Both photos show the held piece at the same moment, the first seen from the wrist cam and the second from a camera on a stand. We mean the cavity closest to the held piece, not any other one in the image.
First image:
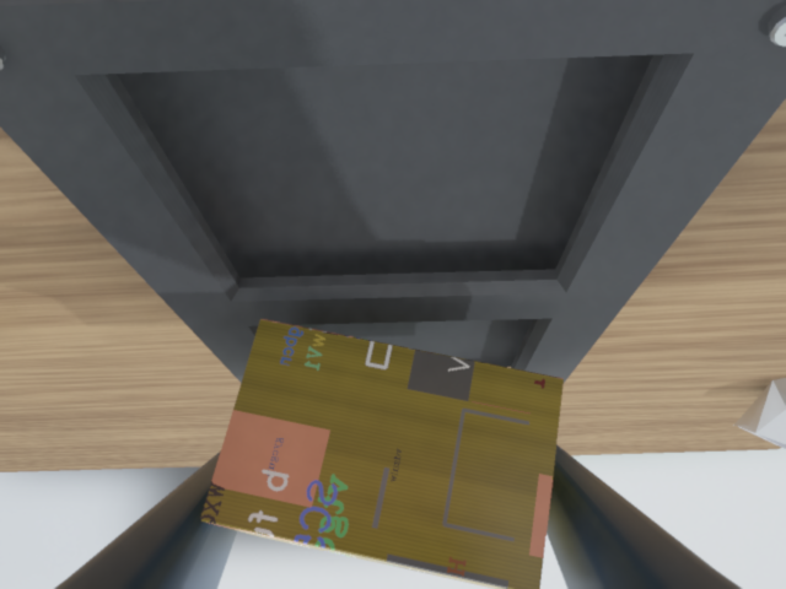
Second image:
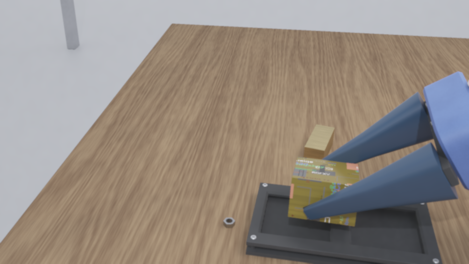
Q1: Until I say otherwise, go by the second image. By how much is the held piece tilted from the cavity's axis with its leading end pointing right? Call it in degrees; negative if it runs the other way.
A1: 0
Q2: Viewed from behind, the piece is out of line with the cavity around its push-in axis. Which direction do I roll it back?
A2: Counterclockwise
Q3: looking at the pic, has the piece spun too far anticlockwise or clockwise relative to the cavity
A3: clockwise
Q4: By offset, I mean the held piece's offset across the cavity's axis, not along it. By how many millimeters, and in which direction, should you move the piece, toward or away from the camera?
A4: 0.7 mm away from the camera
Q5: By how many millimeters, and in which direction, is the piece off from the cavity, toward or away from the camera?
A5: 0.7 mm toward the camera
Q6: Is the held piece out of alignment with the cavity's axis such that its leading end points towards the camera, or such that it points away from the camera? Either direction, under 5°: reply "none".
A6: Towards
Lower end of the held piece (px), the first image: [406, 386]
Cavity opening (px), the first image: [402, 365]
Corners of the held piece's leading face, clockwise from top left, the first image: [260, 318], [564, 377], [512, 436], [299, 392]
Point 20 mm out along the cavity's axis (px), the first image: [404, 443]
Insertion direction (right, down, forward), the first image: [-0.01, -0.92, 0.38]
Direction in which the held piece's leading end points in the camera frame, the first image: [0.20, -0.91, 0.37]
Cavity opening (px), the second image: [297, 214]
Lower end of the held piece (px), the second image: [322, 208]
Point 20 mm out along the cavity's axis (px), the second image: [299, 196]
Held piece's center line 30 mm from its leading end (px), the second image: [325, 177]
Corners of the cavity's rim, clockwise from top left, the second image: [268, 191], [331, 199], [330, 240], [260, 231]
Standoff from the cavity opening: 11.3 mm
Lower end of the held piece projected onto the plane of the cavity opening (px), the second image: [320, 218]
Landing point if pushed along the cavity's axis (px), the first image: [405, 338]
